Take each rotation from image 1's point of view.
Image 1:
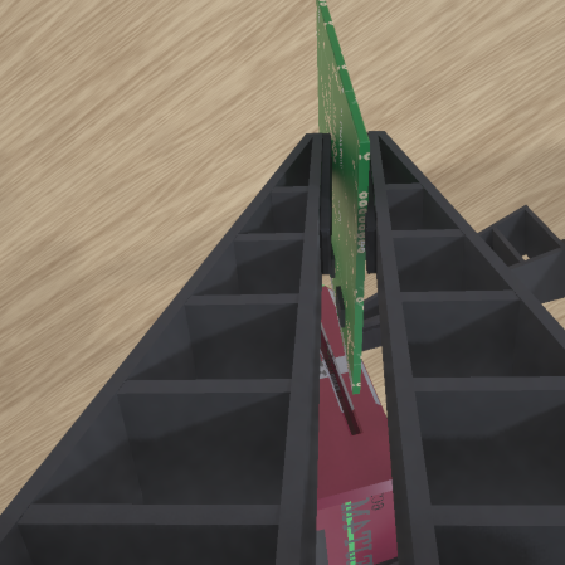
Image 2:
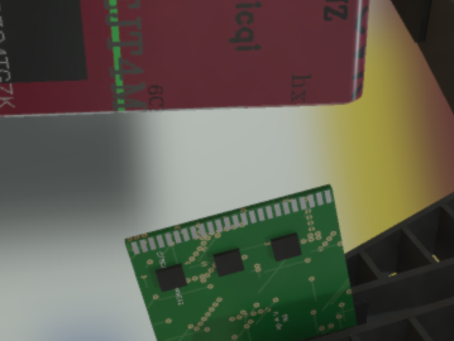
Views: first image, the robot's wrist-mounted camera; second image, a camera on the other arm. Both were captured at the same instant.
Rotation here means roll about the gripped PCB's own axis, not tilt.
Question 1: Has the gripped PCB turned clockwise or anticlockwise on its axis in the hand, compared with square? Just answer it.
anticlockwise
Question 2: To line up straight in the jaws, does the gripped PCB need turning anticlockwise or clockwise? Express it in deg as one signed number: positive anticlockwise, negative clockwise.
-8.4
